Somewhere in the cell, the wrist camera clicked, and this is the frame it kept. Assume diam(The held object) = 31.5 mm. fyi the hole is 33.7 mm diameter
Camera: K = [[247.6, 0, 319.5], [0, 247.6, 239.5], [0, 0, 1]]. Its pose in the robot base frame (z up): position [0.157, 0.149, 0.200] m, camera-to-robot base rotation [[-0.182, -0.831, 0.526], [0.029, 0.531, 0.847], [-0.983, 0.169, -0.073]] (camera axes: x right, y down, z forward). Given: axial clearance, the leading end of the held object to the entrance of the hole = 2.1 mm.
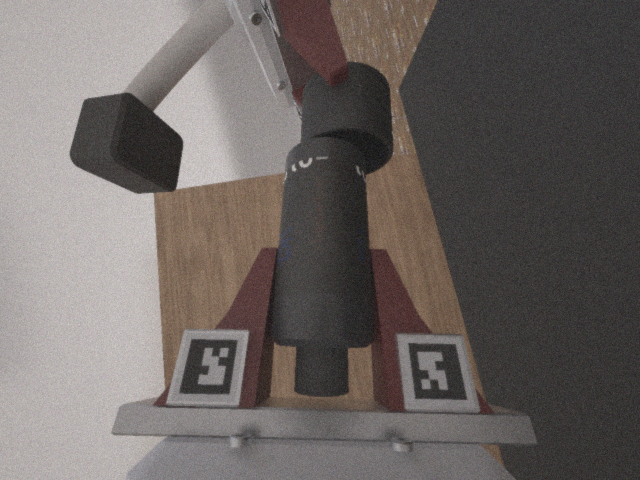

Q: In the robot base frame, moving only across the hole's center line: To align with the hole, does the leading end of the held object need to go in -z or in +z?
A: -z
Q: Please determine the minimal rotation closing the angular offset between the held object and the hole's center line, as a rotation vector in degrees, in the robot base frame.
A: [-2, 0, -8]
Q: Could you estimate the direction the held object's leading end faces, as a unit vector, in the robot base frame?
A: [0.96, -0.19, -0.21]
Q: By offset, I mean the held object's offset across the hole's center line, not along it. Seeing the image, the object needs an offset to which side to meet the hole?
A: The right
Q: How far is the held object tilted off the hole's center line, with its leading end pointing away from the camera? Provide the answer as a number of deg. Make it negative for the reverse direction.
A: 8
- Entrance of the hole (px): (345, 157)
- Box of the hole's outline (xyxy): [304, 130, 388, 176]
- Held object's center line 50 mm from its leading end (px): (323, 285)
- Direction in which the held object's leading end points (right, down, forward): [0.02, -0.93, 0.35]
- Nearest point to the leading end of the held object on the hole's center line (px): (345, 162)
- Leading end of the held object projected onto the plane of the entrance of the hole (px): (325, 157)
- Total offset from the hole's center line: 8.3 mm
